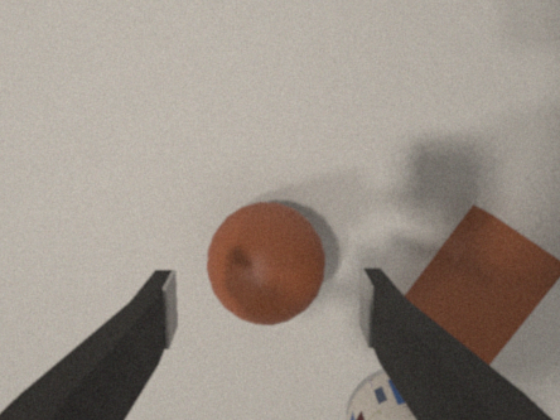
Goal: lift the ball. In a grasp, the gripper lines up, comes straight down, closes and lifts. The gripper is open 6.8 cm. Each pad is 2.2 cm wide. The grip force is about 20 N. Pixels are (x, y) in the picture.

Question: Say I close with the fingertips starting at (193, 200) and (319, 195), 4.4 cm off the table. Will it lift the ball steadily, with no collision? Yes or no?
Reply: No
